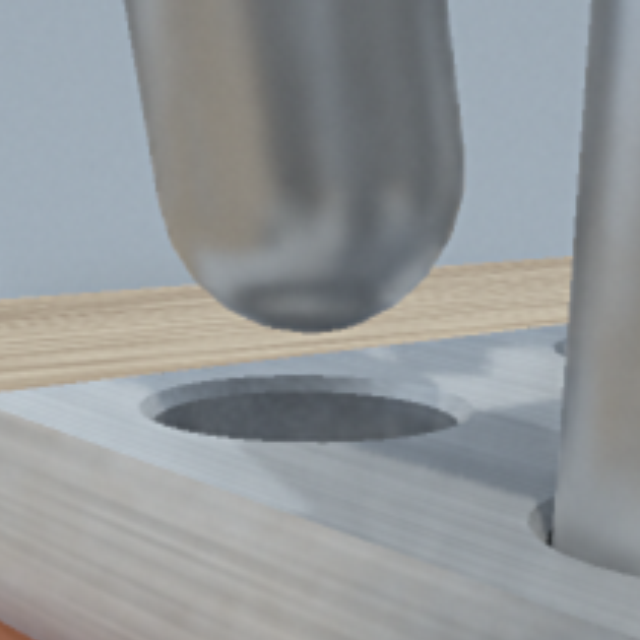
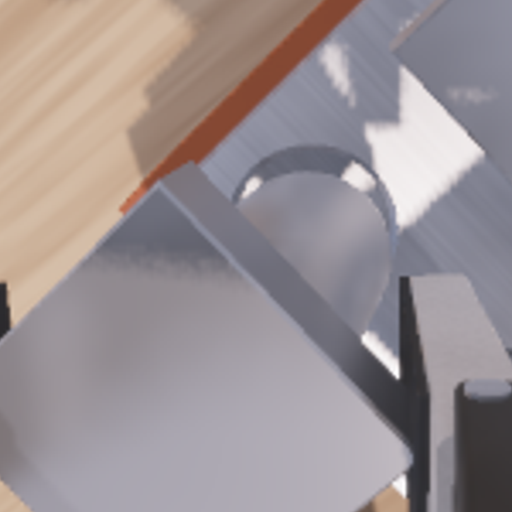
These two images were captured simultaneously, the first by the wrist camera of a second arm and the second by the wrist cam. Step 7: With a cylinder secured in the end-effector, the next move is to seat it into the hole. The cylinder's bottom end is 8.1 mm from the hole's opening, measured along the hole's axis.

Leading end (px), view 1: [331, 327]
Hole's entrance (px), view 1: [305, 406]
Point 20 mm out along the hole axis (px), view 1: [309, 207]
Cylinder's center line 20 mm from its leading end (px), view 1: [302, 125]
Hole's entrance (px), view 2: [312, 230]
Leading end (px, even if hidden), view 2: [323, 236]
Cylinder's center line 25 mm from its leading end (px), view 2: [295, 271]
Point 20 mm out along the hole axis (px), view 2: [308, 256]
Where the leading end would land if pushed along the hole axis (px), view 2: [324, 226]
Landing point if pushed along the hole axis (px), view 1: [329, 405]

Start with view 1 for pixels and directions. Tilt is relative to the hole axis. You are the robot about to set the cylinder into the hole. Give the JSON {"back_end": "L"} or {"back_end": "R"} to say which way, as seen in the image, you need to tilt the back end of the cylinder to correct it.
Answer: {"back_end": "R"}

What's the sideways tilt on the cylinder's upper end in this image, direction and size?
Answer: Left, 10°

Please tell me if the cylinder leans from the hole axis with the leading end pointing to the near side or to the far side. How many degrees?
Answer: 1° to the near side
